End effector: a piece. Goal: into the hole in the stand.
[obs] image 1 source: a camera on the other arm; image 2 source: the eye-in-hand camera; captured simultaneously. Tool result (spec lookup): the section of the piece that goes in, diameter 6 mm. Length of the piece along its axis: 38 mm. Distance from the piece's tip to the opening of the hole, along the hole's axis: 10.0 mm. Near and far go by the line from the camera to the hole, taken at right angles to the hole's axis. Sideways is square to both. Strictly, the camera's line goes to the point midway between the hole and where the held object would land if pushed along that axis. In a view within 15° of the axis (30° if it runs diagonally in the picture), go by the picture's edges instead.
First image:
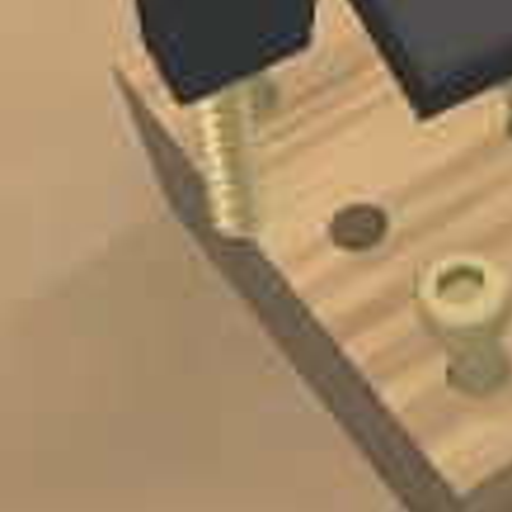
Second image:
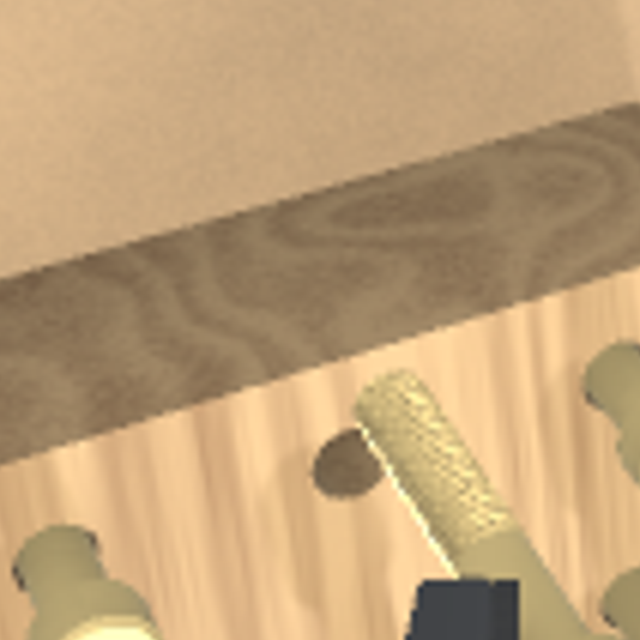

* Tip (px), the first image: [239, 219]
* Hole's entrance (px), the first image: [358, 227]
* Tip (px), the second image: [388, 398]
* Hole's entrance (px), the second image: [351, 463]
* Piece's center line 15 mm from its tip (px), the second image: [468, 523]
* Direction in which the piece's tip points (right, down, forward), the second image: [-0.50, -0.50, 0.71]
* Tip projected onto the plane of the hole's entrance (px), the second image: [344, 337]
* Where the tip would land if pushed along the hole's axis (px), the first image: [260, 276]
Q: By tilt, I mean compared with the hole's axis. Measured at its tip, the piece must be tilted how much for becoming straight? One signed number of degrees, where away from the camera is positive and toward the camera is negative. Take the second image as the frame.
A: +9°
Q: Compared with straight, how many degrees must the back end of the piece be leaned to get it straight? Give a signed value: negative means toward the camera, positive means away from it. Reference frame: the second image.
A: -9°
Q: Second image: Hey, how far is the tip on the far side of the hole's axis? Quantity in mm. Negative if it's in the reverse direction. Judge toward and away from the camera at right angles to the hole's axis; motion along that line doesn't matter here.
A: -11
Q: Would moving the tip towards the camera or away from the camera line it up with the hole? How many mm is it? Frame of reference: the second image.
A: 11 mm away
